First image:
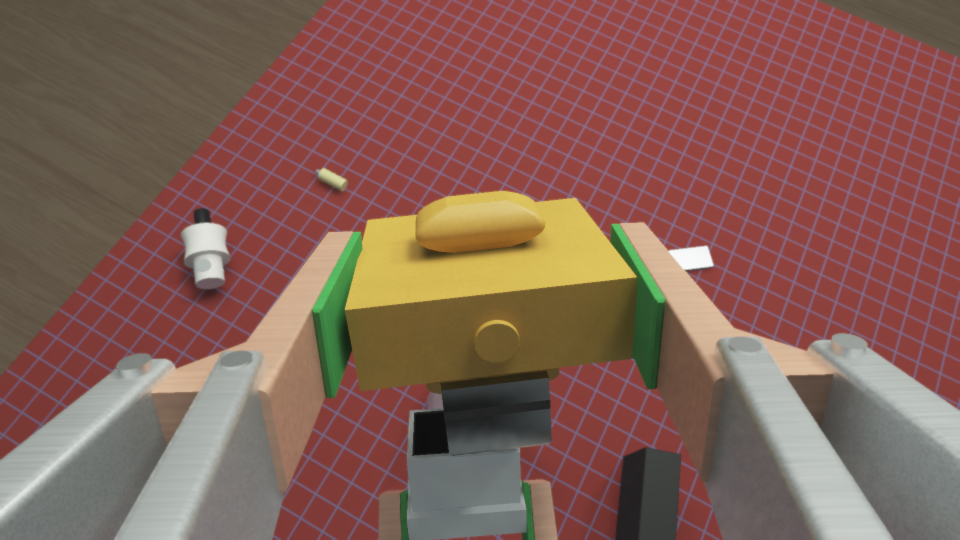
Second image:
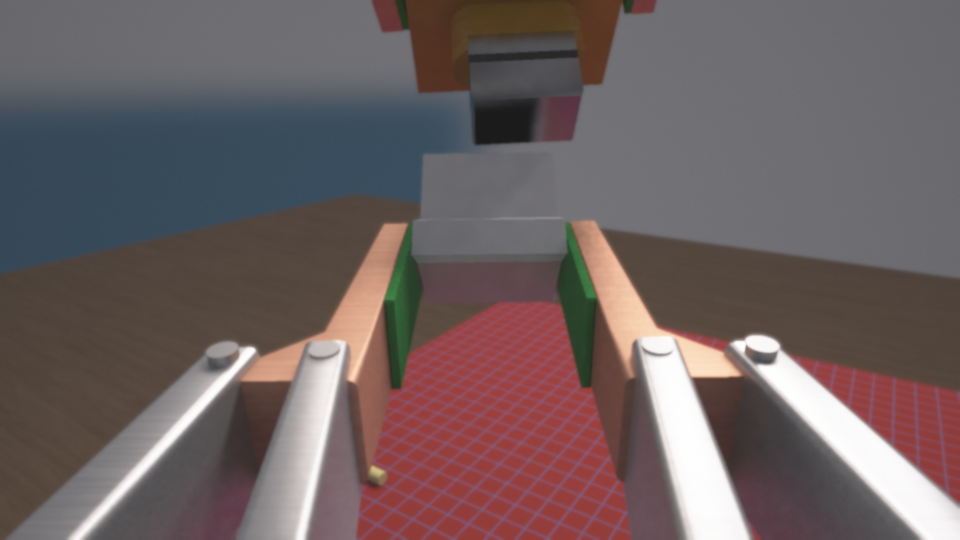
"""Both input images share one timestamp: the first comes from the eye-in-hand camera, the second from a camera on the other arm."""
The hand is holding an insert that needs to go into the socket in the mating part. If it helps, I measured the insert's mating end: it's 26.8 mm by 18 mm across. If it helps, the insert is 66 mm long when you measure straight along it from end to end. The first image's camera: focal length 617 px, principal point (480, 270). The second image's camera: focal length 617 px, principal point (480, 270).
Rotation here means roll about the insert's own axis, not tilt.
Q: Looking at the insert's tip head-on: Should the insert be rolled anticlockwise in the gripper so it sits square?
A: yes

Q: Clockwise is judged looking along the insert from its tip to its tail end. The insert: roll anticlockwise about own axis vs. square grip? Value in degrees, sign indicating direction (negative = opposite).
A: -5
